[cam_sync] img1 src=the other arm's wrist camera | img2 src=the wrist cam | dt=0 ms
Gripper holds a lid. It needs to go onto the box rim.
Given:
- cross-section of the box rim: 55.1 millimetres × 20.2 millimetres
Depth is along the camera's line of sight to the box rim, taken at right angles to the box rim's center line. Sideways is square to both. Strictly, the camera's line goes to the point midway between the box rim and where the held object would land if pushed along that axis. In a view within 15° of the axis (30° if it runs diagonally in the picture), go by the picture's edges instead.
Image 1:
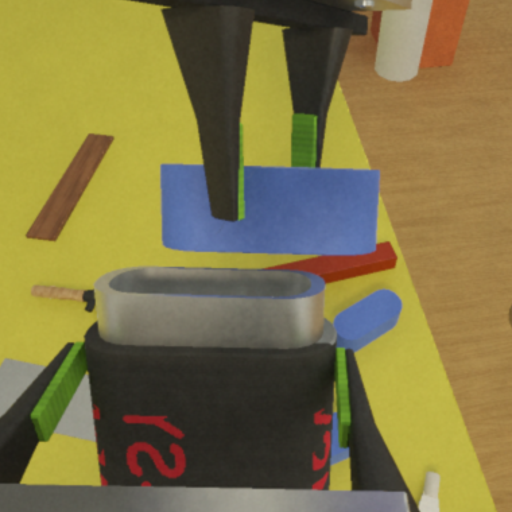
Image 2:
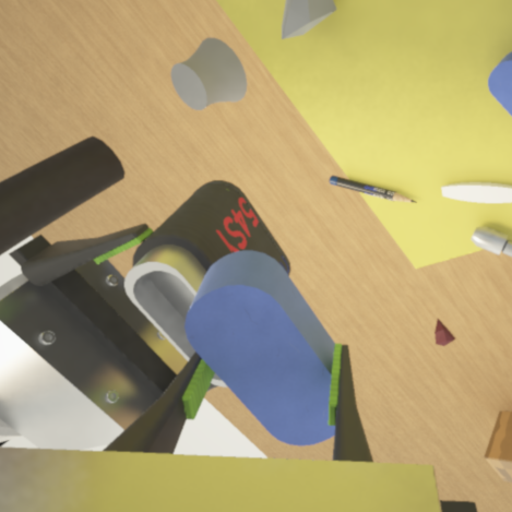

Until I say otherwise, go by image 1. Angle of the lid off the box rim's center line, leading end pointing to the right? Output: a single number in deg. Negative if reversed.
-1
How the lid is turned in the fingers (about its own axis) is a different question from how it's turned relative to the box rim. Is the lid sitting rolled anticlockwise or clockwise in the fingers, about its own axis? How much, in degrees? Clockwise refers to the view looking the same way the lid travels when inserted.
30° anticlockwise
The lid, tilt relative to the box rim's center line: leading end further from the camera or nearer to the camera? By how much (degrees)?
7° nearer
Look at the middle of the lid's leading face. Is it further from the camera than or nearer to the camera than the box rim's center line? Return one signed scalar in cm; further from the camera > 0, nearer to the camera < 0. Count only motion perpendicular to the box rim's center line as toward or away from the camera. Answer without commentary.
2.46
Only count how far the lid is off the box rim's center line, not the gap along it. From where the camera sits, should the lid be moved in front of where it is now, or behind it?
in front
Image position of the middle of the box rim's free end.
(211, 281)
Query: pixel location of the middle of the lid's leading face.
(270, 245)
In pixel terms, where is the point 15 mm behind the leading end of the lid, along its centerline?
(271, 193)
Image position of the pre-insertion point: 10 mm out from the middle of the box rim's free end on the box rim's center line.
(210, 241)
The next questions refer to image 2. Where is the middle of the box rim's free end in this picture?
(193, 329)
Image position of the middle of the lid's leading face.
(278, 329)
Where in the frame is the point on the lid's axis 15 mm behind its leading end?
(276, 357)
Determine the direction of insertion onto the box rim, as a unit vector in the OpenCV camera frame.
[-0.02, -0.47, 0.88]
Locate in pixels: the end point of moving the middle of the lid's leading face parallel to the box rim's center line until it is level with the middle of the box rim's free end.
(279, 326)
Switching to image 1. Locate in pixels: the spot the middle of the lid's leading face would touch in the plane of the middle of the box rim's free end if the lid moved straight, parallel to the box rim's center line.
(270, 251)
